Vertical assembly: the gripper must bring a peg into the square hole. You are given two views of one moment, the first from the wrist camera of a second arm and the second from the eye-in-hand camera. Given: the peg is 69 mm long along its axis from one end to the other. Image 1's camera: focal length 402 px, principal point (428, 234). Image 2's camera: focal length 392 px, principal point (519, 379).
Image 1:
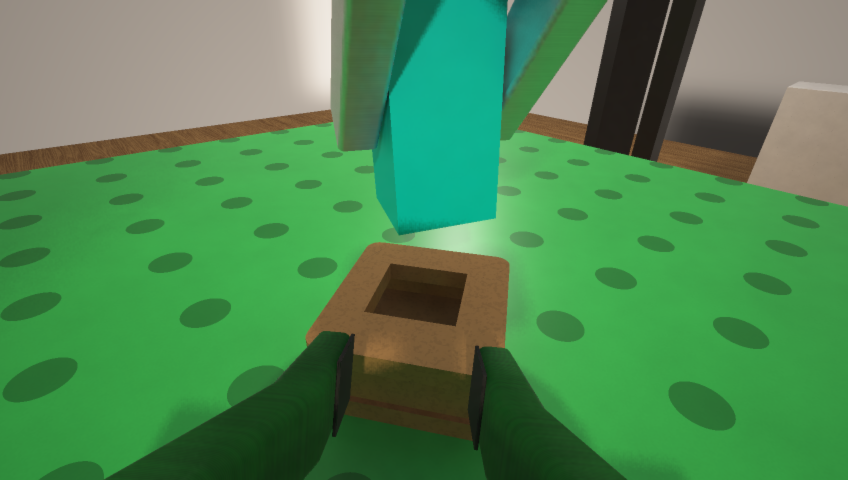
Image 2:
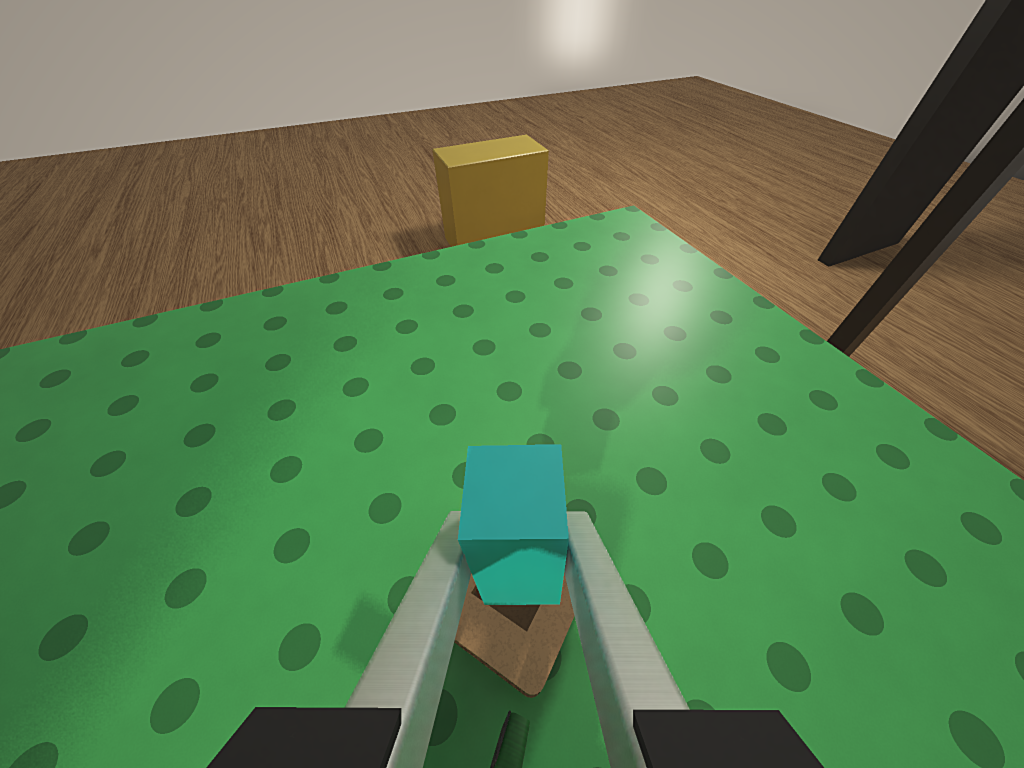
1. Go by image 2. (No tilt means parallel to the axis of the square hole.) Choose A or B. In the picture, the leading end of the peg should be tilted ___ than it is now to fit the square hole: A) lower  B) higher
B
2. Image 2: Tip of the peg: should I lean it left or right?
Left.
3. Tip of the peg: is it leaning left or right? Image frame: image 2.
Right.
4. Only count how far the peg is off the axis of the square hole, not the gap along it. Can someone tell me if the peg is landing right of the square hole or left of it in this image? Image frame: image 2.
It's landing right of it.
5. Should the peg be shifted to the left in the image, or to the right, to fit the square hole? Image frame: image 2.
It should be shifted to the left.
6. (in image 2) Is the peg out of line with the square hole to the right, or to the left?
right
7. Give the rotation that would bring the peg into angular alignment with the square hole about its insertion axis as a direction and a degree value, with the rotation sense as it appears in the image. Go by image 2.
clockwise 30.4 deg
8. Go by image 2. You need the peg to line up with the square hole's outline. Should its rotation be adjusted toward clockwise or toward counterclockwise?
It should be adjusted toward clockwise.
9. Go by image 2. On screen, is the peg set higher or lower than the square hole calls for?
lower
